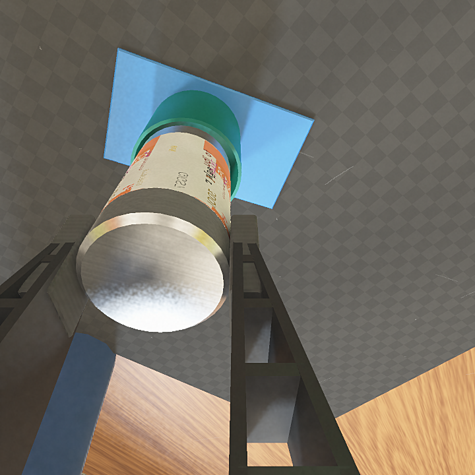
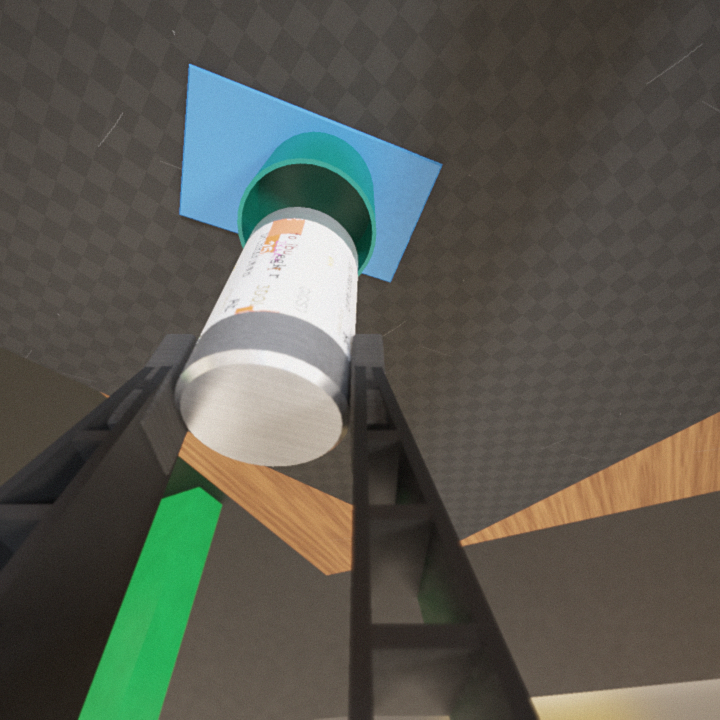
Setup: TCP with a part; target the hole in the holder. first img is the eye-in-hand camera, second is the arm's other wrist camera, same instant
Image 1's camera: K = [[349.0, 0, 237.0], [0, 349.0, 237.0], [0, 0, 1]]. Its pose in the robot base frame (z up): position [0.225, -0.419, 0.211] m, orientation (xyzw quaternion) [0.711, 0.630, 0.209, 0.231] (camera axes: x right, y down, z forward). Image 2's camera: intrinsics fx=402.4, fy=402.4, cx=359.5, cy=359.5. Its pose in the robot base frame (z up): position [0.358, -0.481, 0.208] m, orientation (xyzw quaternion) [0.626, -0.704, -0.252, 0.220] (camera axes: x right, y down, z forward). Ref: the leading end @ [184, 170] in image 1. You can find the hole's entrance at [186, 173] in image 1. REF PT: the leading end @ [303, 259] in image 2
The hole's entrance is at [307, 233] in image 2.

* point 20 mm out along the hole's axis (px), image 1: [181, 192]
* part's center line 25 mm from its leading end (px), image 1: [178, 193]
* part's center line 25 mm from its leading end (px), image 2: [294, 294]
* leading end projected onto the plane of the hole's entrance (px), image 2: [306, 248]
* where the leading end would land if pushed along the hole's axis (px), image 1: [187, 161]

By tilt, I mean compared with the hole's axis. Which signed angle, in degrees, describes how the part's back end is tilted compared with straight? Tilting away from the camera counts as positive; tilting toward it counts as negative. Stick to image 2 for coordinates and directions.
+3°

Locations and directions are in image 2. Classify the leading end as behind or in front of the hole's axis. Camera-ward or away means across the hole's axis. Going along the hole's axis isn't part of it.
behind

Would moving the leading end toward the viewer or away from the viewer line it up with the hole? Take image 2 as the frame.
toward

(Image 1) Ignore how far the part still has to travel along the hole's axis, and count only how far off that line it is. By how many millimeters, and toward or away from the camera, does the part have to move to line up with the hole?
6.2 mm away from the camera.

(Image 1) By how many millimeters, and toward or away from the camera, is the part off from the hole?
6.2 mm toward the camera.
